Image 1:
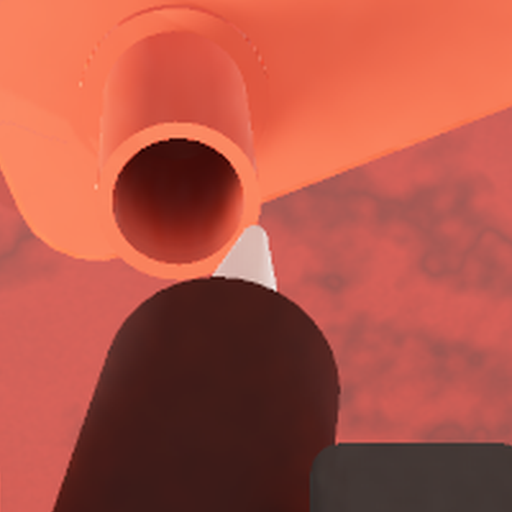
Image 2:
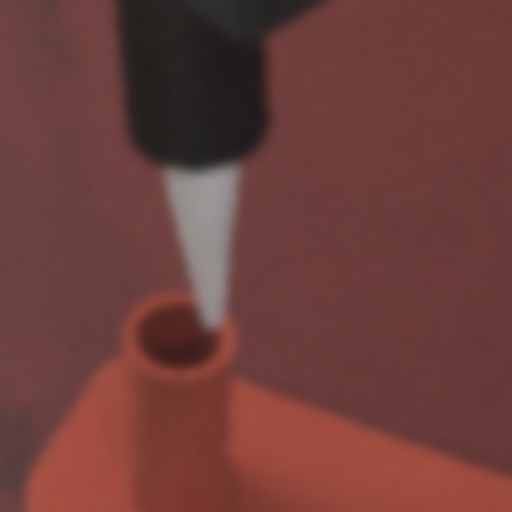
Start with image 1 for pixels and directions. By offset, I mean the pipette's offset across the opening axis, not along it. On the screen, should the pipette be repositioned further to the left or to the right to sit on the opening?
It should be repositioned further to the left.
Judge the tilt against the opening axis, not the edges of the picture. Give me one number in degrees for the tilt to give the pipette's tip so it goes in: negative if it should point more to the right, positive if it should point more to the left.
+6°
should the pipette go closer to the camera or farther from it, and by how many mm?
closer to the camera, 0.7 mm
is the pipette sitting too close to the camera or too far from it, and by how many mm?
too far from the camera, 0.7 mm
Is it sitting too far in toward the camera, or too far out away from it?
Too far out away from it
